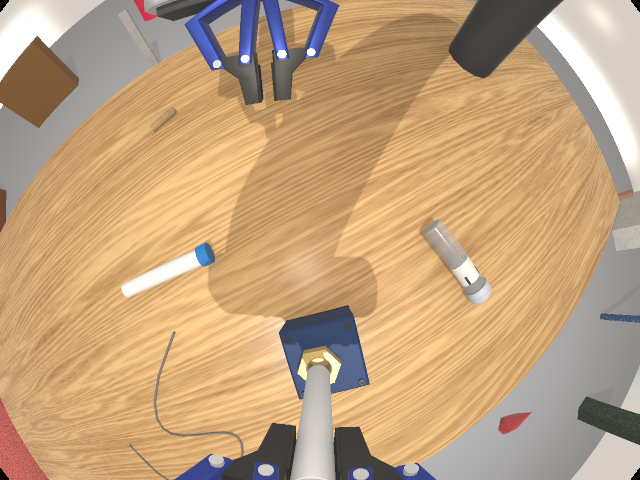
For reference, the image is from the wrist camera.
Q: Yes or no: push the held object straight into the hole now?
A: Yes. It's lined up and straight, so guide it straight in.
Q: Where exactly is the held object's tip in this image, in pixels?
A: (318, 375)
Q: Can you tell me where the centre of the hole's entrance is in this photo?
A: (319, 369)
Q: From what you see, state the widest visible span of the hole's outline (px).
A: 24
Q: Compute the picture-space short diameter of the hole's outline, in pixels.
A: 20
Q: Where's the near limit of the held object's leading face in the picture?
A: (318, 365)
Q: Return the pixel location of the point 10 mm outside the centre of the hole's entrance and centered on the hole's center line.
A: (318, 375)
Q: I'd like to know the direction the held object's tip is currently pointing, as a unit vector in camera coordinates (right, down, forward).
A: [0.01, 0.10, 0.99]
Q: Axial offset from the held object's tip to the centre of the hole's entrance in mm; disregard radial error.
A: 9.8 mm
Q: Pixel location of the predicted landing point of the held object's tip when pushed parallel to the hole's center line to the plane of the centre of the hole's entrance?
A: (318, 368)
